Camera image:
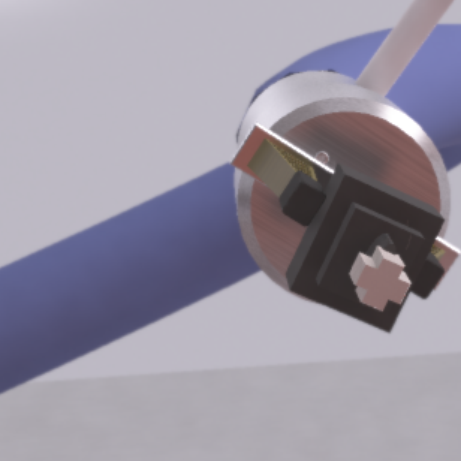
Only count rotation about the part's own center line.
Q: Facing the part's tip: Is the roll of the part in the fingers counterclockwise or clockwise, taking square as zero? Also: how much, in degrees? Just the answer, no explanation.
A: Counterclockwise, 8 degrees
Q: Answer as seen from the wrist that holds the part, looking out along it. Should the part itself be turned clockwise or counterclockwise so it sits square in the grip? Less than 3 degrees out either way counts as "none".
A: Counterclockwise
